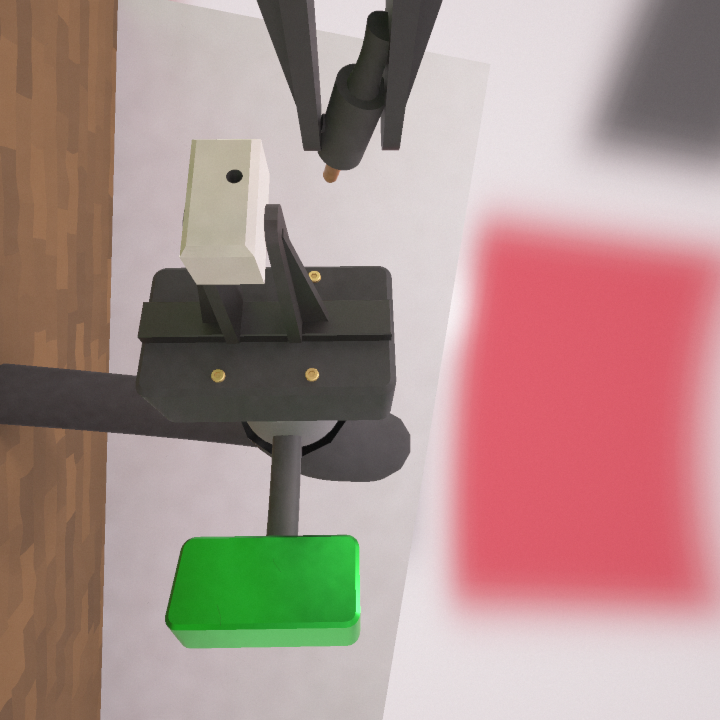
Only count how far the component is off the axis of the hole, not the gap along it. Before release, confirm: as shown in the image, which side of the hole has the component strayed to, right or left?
Right

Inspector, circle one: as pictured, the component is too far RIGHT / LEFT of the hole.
Right

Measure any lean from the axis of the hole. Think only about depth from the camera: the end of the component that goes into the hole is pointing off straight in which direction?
Away from the camera

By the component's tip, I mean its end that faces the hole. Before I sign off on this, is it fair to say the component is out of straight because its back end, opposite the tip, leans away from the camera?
No

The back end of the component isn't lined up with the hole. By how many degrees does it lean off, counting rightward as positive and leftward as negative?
+15°

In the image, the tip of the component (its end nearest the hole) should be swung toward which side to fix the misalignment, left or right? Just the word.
right

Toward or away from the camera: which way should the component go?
Away from the camera
